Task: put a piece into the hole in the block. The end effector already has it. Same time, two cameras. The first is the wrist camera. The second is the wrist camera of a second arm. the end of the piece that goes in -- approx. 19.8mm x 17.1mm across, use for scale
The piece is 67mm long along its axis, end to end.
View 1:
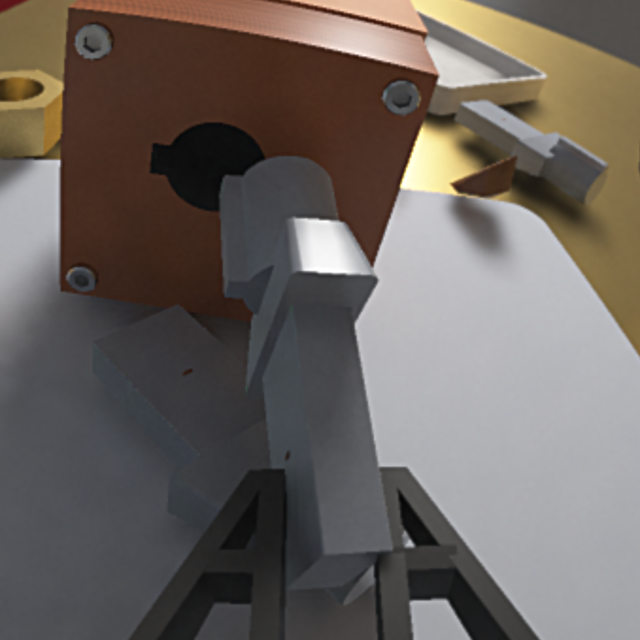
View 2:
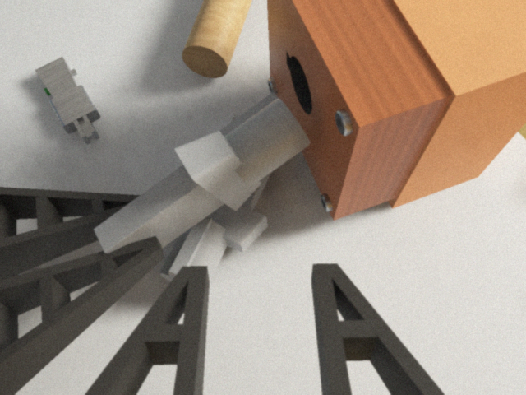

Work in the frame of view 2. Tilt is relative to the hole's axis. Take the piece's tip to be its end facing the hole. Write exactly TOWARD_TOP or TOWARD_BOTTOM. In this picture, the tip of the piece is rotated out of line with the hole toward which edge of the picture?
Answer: TOWARD_TOP
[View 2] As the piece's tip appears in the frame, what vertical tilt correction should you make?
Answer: Tip tilted down
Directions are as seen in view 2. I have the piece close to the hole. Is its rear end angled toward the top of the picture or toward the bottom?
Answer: Bottom
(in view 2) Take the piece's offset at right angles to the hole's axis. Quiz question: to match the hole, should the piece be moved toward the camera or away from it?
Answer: Away from it
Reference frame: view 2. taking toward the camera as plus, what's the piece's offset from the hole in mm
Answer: +9 mm
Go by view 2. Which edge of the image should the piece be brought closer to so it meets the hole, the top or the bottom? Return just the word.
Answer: top
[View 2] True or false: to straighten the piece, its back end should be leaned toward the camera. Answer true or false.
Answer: true
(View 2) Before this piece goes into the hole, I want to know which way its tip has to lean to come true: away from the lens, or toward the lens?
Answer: Away from the lens
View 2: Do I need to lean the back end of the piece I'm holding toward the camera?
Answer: Yes.
